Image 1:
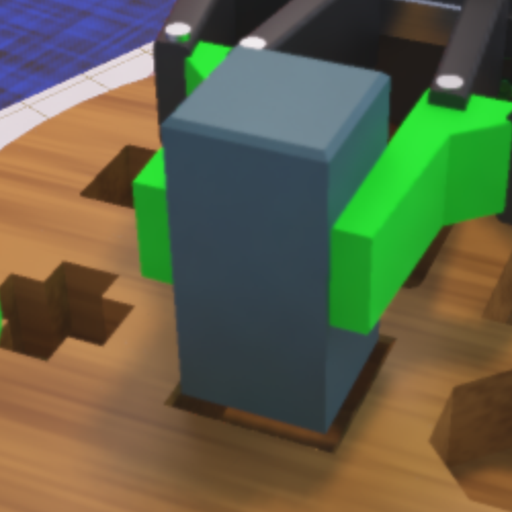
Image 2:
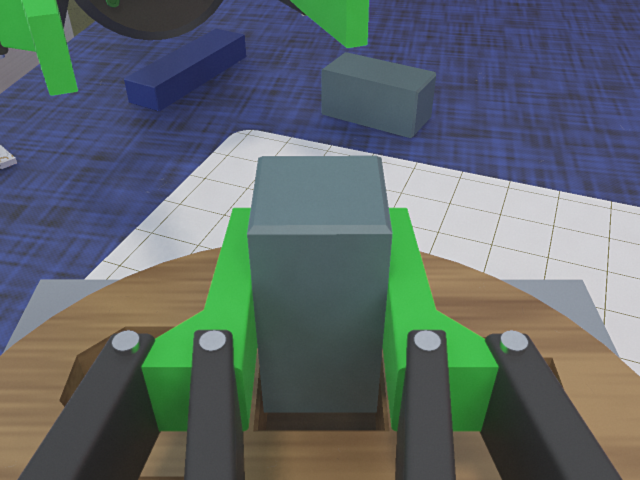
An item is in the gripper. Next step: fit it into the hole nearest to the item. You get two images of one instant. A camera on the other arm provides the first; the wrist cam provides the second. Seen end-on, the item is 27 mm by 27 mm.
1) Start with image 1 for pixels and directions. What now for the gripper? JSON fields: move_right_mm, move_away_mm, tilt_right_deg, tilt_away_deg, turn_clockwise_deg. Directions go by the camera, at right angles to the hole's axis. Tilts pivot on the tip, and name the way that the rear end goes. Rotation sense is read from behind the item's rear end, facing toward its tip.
{"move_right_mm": 0.2, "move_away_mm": 1.0, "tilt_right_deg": 0, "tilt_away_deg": 0, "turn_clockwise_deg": 0}
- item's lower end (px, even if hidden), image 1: (282, 369)
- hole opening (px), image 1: (283, 370)
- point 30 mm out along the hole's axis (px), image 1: (281, 236)
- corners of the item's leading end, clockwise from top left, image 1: (248, 313), (370, 345), (321, 433), (190, 395)
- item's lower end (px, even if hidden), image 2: (320, 371)
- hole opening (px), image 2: (321, 377)
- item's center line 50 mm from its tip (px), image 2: (319, 215)
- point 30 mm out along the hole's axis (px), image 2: (321, 292)
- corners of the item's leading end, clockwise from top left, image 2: (275, 335), (365, 335), (371, 411), (269, 411)
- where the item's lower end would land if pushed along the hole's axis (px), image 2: (320, 374)
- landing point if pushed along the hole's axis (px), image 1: (282, 374)
